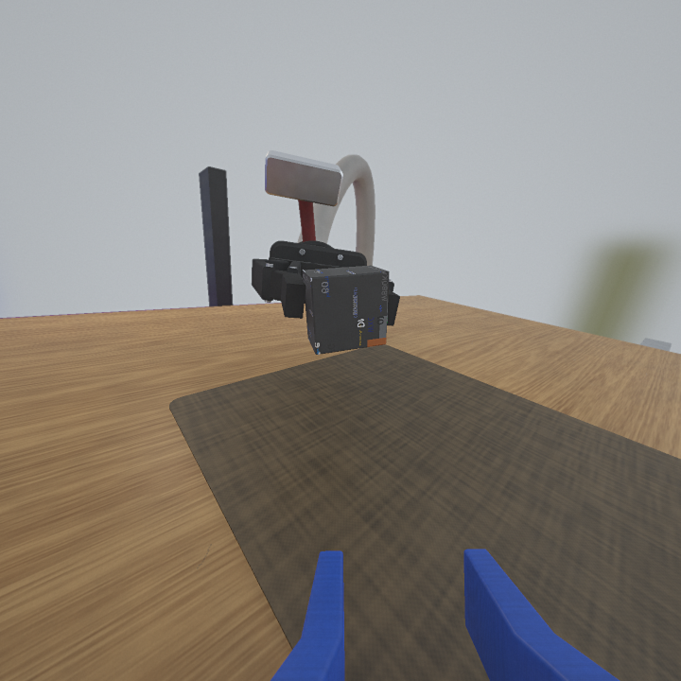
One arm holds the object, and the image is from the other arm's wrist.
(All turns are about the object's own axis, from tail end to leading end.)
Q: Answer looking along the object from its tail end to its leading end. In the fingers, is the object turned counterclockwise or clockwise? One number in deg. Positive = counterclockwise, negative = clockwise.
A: -10

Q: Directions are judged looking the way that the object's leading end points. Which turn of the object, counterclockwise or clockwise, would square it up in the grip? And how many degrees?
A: counterclockwise, 10 degrees
